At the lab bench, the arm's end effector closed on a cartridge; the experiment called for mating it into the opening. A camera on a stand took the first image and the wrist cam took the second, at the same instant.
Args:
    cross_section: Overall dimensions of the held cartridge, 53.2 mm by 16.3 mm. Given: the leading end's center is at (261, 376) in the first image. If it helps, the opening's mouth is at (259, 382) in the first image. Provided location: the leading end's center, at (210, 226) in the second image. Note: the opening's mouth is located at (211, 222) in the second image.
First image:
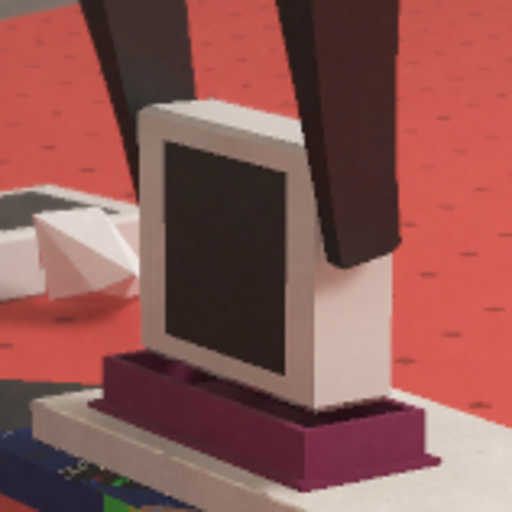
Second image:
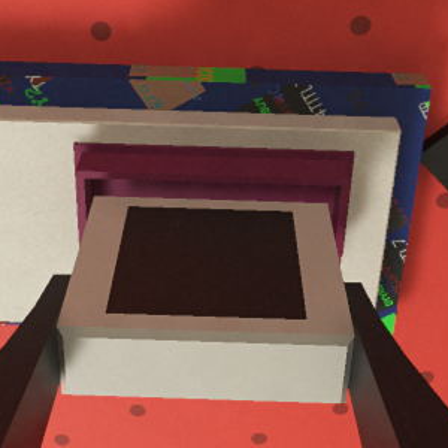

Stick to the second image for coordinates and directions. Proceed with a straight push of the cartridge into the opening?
Yes. It's lined up and straight, so guide it straight in.
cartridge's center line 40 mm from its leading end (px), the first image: (262, 152)
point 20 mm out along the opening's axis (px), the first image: (260, 272)
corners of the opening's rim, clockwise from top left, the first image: (116, 356), (216, 341), (411, 409), (307, 428)
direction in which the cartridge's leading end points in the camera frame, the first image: [-0.03, 0.95, 0.31]
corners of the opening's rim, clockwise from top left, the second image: (84, 178), (341, 186), (332, 265), (88, 257)
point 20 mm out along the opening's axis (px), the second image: (209, 276)
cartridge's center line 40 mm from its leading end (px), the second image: (205, 349)
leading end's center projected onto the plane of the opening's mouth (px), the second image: (210, 223)
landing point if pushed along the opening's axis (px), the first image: (261, 382)
